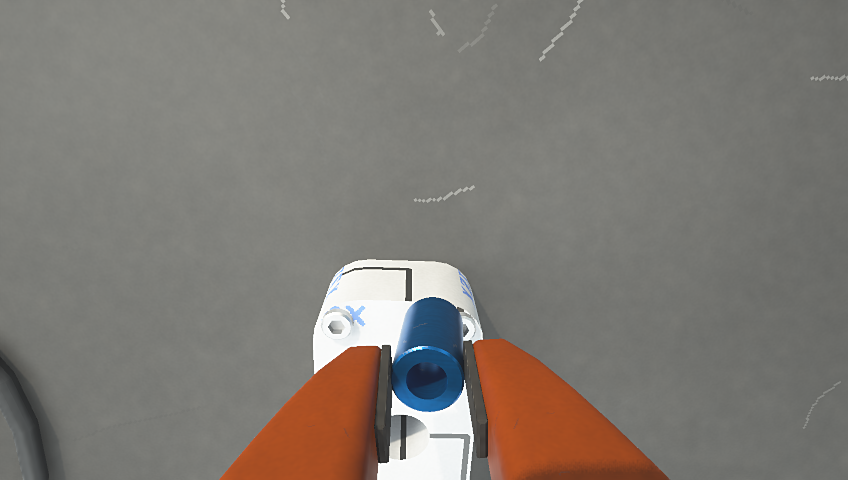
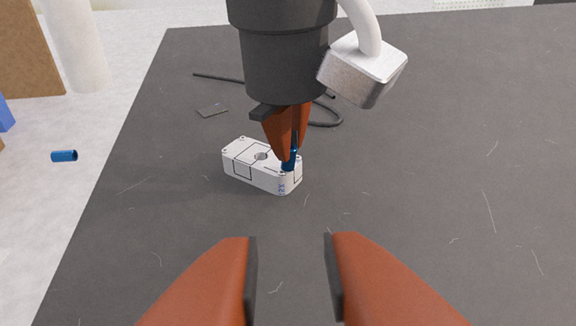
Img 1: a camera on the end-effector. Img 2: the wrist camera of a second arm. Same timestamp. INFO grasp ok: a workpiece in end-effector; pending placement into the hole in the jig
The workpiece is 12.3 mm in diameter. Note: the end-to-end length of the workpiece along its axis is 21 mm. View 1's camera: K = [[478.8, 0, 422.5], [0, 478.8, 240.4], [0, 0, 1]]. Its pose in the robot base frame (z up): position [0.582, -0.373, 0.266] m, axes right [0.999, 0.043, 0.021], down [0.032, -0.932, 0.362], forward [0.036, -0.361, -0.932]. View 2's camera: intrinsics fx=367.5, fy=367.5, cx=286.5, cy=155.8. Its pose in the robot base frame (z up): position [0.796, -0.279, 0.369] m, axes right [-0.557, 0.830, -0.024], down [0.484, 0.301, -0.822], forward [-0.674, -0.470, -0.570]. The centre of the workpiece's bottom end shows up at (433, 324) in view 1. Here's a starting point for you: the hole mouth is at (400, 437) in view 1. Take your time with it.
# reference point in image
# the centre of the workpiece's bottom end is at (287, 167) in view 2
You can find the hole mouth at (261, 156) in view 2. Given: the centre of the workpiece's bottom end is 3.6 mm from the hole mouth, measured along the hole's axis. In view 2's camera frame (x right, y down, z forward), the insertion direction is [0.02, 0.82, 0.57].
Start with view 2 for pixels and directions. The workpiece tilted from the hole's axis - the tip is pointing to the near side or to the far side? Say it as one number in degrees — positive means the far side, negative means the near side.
-1

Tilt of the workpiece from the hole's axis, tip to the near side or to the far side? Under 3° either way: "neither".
neither

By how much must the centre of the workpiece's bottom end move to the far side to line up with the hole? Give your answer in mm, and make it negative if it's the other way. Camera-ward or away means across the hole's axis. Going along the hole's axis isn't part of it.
24.8

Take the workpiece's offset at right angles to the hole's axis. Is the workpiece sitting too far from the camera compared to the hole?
No

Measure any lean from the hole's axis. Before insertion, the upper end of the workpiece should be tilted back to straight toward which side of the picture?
Left

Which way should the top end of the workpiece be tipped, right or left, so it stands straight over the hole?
It should be tipped left.

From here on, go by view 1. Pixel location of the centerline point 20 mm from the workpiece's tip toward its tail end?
(427, 377)

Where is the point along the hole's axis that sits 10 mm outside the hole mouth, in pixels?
(399, 471)

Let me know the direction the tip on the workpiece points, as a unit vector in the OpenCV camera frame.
[0.07, -0.26, 0.96]

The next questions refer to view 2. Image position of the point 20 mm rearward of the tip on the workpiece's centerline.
(290, 148)

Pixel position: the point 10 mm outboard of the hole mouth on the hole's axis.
(260, 147)

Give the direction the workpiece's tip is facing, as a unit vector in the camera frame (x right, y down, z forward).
[-0.11, 0.83, 0.55]

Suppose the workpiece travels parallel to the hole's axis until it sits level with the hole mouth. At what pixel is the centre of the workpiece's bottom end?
(287, 171)

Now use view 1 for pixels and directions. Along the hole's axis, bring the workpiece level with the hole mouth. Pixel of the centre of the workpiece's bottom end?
(432, 315)
